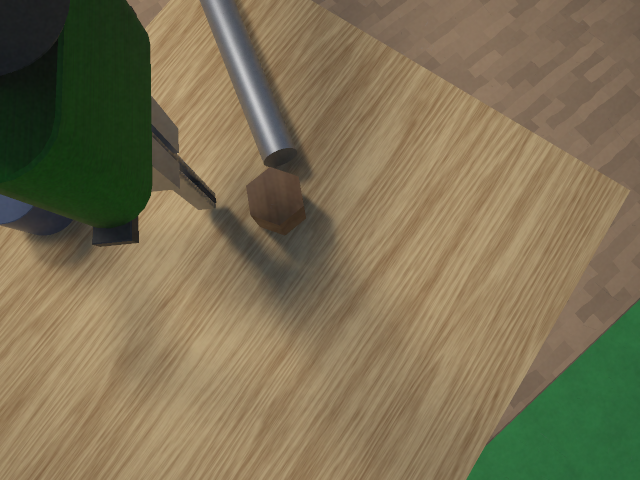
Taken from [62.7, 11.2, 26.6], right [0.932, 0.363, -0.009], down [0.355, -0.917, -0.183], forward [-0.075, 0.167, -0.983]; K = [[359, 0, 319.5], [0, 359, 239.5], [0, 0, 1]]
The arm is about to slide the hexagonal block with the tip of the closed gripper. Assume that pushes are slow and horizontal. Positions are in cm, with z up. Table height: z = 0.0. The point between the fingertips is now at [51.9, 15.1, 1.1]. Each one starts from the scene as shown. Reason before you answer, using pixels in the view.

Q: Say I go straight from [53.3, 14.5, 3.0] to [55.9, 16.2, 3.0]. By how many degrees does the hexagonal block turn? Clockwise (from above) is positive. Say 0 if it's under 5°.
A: Center of mass: [277, 203]
Path: [212, 208] to [257, 201]
The line of the push goes through the center of mass.
That leaves almost no lever to turn it.
Answer: 0

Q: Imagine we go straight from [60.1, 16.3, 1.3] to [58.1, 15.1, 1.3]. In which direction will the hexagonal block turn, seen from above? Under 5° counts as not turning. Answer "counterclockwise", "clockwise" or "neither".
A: Center of mass: [277, 203]
Path: [315, 225] to [283, 231]
Looking along the push, its line passes 2.0 cm left of the center of mass.
Pushing on the left turns it clockwise.
Answer: clockwise

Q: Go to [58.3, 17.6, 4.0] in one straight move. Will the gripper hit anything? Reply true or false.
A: Path of the gripper's tip: [206, 201] to [297, 189]
Height above the table: 1.1 cm to 4.0 cm
After 3.0 cm, a finger hits the hexagonal block at [246, 185].
Answer: true

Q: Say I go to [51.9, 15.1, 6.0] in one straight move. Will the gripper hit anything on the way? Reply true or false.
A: Path of the gripper's tip: [206, 201] to [180, 178]
Height above the table: 1.1 cm to 6.0 cm
Nothing is in the way.
Answer: false

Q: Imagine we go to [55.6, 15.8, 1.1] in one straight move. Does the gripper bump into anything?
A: Path of the gripper's tip: [206, 201] to [257, 211]
Height above the table: 1.1 cm to 1.1 cm
After 3.0 cm, a finger hits the hexagonal block at [247, 192].
Answer: Yes.
